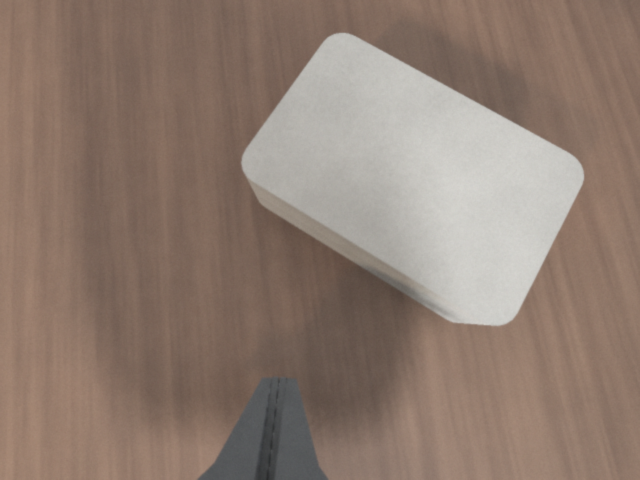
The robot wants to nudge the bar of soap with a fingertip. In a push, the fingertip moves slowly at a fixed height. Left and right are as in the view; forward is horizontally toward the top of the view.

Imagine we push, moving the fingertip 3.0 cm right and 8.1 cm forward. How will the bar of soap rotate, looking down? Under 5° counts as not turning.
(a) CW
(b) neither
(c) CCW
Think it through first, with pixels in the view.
The push goes from (280, 388) to (372, 138).
In the view, it goes mostly up.
The center of mass is at (402, 182). Projected to the push's height, it's at (399, 186).
The push's line passes left of the center of mass.
Pushing up, left of the center of mass, turns it clockwise.
Answer: a
